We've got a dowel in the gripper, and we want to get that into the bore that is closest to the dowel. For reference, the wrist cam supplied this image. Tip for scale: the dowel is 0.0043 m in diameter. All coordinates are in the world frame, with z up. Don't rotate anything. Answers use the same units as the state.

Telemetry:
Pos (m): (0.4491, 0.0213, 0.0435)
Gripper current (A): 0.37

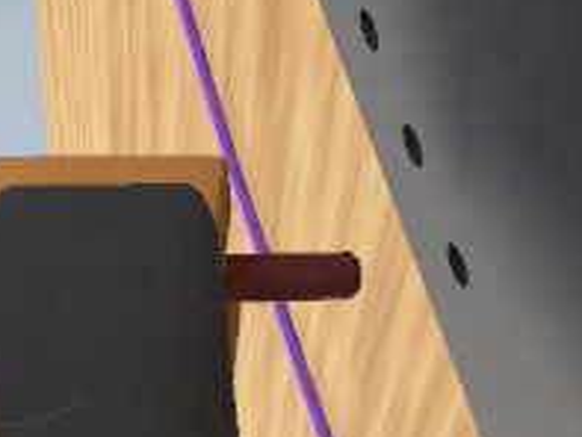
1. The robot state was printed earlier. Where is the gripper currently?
(0.4491, 0.0213, 0.0435)
